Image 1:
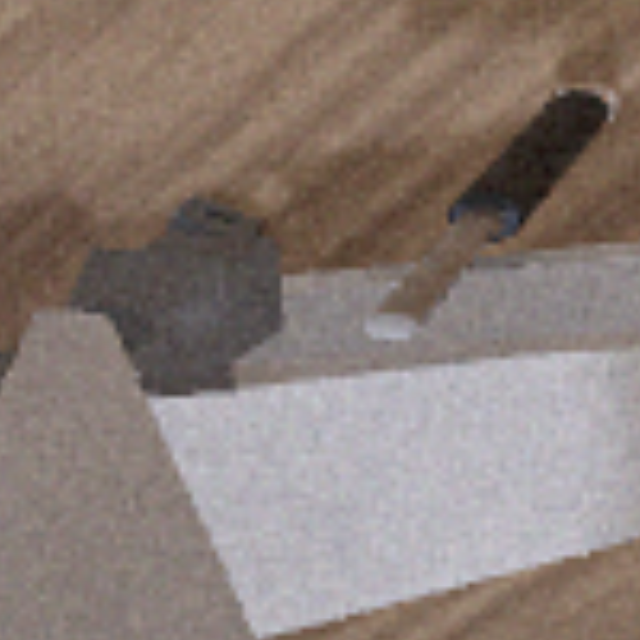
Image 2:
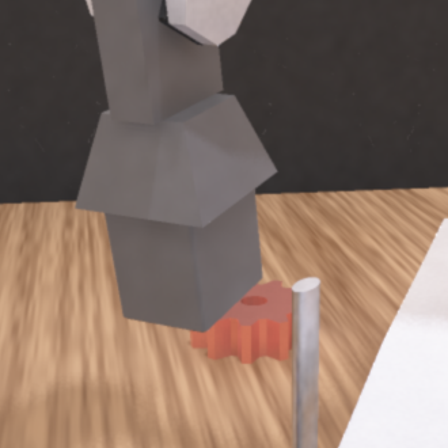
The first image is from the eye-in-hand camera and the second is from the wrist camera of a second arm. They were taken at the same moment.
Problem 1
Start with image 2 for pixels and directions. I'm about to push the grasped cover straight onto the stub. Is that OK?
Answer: Not yet. Swing the grasped cover's back end 4.2° right and 7.9° away from the camera, pivoting on its leading end. Move the grasped cover 13.2 mm right and 12.3 mm away from the camera. Then guide it straight on.
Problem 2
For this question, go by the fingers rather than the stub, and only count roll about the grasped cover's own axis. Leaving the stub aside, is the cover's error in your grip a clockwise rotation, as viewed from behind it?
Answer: No
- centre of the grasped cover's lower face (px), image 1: x=227, y=279
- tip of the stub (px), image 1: x=391, y=326
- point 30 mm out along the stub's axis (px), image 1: x=300, y=430
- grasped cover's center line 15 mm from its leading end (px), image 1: x=154, y=323
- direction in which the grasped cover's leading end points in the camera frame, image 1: [0.56, -0.32, 0.76]
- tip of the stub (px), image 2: x=306, y=284
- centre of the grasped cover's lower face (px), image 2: x=196, y=297
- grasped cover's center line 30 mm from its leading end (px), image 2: x=161, y=34
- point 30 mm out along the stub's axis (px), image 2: x=308, y=54
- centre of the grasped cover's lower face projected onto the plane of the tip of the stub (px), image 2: x=197, y=323
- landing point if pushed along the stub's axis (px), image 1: x=237, y=270
